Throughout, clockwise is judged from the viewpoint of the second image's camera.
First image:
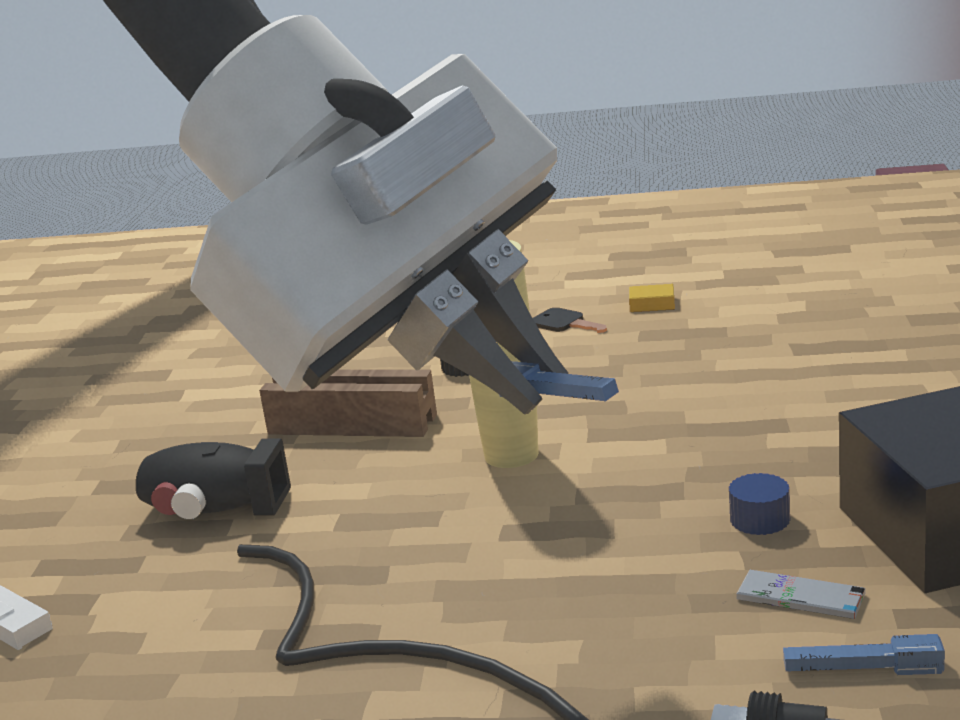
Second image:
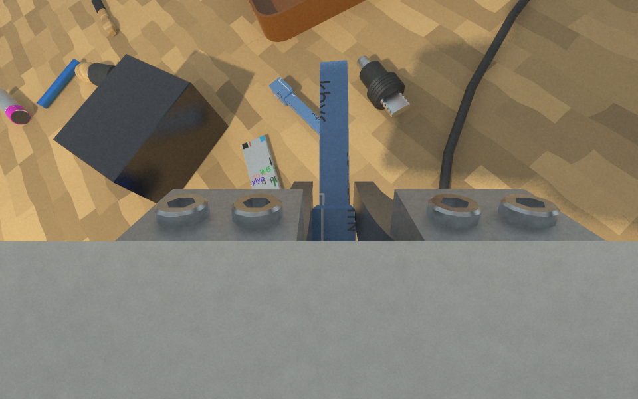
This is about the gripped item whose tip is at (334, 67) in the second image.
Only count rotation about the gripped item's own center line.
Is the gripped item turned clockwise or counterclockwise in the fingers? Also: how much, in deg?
Counterclockwise, 7.4°
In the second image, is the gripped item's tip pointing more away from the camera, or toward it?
Away
